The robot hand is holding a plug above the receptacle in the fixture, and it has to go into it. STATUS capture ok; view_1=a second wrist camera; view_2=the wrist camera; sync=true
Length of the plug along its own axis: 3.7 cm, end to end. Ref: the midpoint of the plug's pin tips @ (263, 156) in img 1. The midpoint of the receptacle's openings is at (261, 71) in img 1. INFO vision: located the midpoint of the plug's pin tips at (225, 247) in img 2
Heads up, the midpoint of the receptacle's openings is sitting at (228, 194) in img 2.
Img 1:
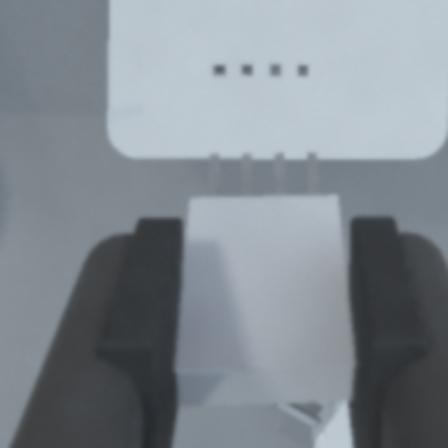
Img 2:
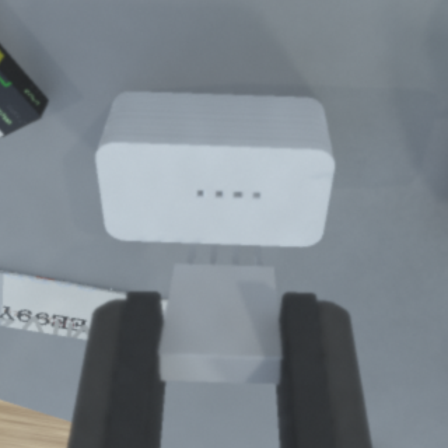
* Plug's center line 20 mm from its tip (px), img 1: (264, 265)
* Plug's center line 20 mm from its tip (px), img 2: (222, 304)
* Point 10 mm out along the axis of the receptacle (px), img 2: (227, 221)
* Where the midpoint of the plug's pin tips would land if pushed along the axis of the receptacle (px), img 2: (227, 183)
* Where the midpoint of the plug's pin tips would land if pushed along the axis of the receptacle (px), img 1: (262, 92)
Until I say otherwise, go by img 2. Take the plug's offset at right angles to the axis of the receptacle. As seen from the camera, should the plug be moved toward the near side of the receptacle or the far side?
far
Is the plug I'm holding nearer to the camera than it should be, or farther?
It's nearer than it should be.
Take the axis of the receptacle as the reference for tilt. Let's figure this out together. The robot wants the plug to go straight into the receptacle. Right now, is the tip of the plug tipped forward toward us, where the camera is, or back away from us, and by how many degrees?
Back away from us, 14 degrees.
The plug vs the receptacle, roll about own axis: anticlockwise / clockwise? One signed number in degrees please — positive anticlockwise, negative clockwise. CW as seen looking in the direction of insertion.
1
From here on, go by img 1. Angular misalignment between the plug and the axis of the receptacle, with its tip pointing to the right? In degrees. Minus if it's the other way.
0
